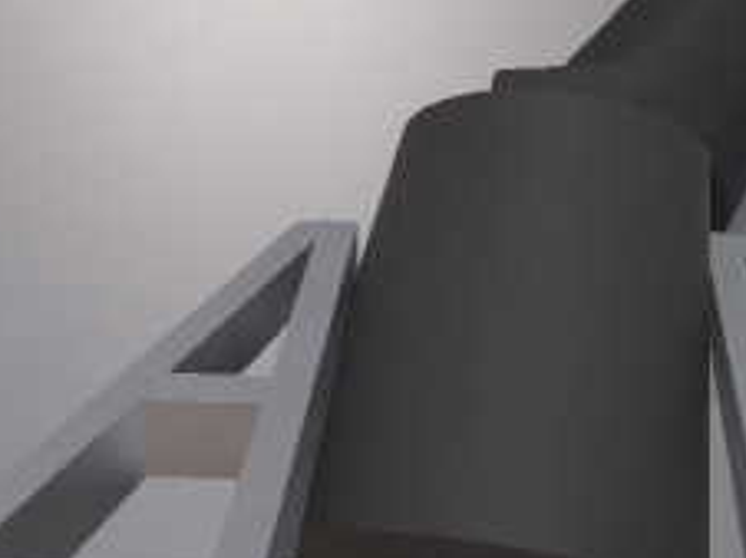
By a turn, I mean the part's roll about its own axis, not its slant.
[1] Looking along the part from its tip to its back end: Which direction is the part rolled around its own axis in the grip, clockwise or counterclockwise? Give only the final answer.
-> clockwise
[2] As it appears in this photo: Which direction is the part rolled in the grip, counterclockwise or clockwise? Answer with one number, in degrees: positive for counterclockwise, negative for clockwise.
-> 22
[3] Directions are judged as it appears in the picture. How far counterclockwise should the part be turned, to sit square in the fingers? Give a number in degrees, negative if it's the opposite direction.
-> -22
